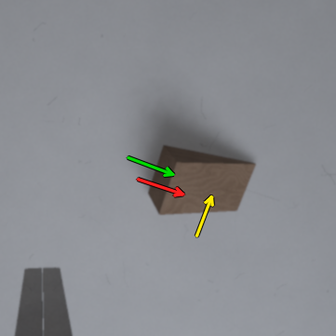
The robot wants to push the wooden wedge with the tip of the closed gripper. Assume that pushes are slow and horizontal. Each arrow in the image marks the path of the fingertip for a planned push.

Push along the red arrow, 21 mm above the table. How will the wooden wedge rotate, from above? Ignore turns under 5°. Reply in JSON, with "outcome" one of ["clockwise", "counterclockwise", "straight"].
{"outcome": "counterclockwise"}

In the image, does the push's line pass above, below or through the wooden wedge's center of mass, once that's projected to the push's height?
Below it

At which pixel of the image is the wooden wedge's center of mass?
(192, 182)

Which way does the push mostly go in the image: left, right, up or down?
right

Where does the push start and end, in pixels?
From (138, 179) to (182, 194)
